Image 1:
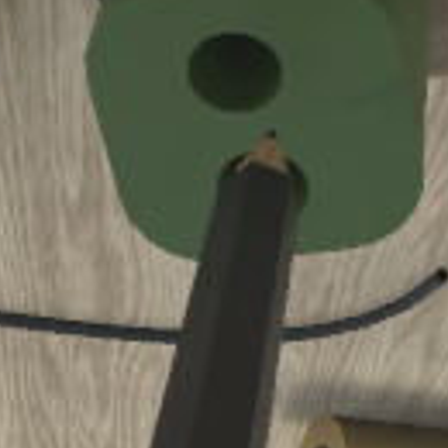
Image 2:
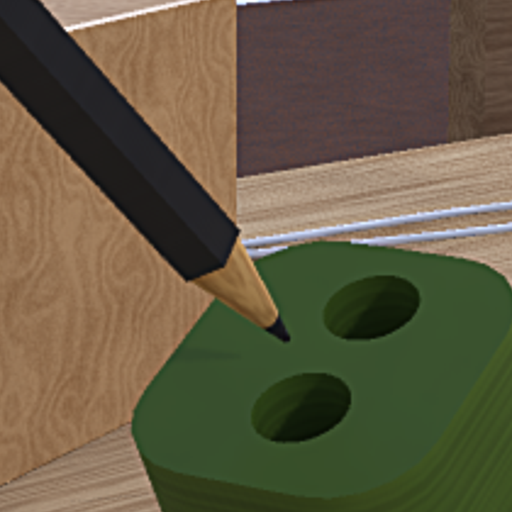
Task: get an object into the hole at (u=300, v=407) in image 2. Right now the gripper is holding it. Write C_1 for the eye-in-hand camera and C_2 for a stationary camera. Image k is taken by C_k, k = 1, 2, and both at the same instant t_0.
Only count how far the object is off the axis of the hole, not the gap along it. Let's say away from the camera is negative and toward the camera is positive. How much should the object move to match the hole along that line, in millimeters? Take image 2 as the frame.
+7.8 mm
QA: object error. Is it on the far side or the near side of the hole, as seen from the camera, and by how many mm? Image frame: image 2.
Far side, 7.8 mm
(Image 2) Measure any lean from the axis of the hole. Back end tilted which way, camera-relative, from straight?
Toward the camera.
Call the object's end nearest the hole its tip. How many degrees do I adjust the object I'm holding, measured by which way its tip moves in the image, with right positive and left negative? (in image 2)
-16.3°
